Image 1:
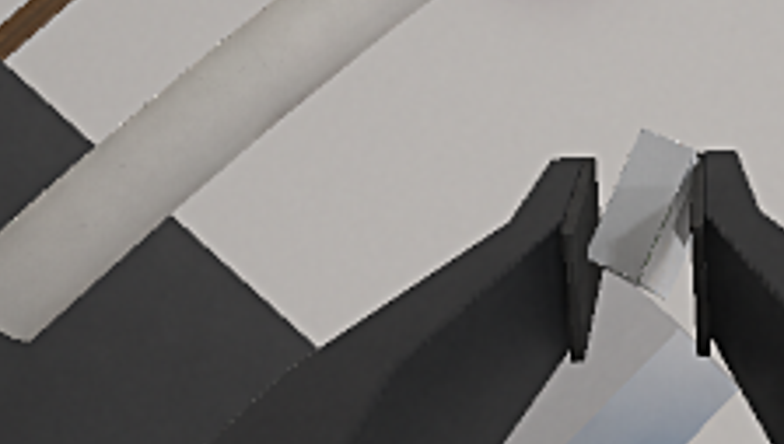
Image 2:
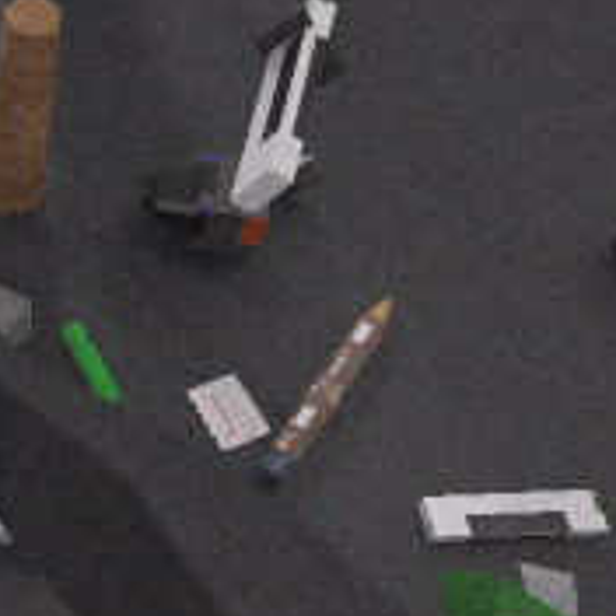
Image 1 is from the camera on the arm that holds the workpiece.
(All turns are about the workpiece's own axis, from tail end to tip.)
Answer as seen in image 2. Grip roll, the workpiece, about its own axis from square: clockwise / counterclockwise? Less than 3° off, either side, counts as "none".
counterclockwise
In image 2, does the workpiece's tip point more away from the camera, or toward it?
toward
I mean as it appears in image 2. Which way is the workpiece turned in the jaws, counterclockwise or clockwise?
counterclockwise
